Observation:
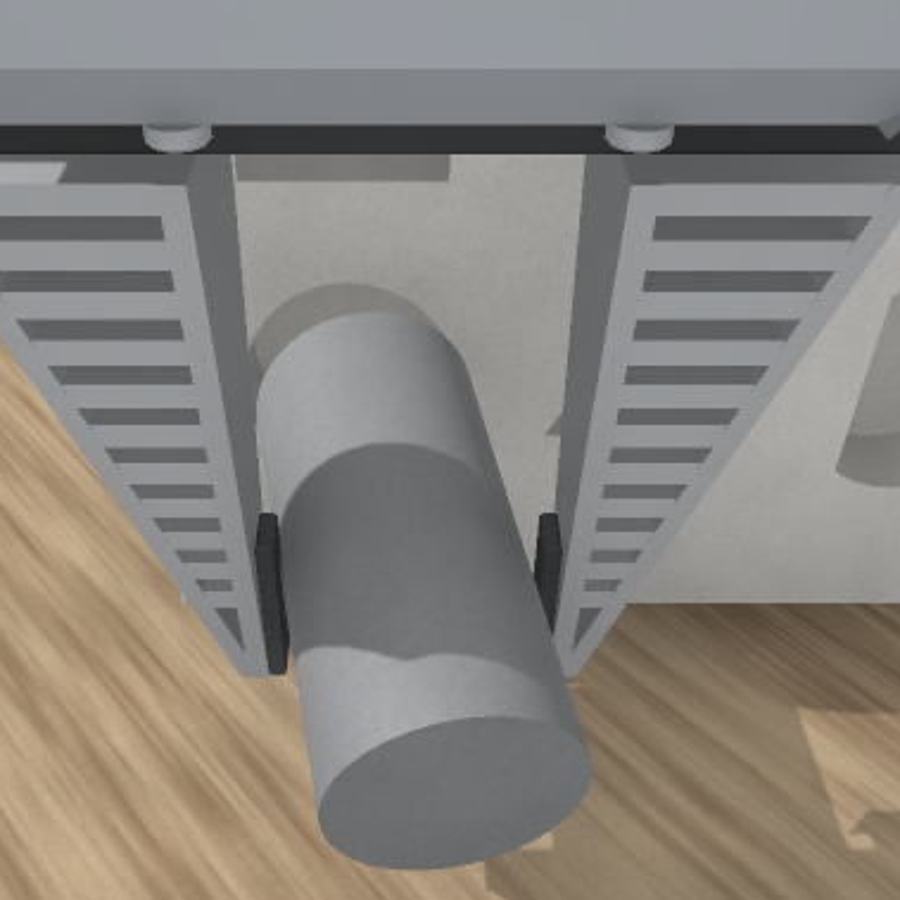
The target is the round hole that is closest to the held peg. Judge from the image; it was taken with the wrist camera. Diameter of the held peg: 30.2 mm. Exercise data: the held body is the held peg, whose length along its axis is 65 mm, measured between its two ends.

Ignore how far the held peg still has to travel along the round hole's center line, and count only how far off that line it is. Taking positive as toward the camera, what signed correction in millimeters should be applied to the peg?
-1.8 mm
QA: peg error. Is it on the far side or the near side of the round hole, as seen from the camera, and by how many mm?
Near side, 1.8 mm
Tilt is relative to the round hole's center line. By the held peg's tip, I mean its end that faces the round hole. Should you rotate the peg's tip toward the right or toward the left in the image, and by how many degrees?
Toward the right, 11°
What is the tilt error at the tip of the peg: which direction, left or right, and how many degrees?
Left, 11°
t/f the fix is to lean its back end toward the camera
true
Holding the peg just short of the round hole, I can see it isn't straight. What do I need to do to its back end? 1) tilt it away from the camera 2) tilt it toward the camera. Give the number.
2
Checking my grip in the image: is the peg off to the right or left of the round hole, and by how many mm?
Right, 2.0 mm
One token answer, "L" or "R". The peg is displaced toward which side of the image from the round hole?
R
